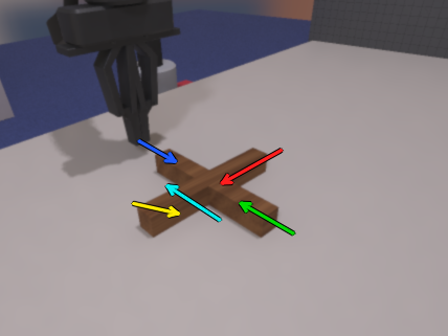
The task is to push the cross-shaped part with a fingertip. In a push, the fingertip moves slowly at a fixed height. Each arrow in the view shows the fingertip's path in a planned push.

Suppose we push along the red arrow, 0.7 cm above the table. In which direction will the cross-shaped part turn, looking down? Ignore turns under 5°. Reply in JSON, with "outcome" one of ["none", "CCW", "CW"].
{"outcome": "none"}
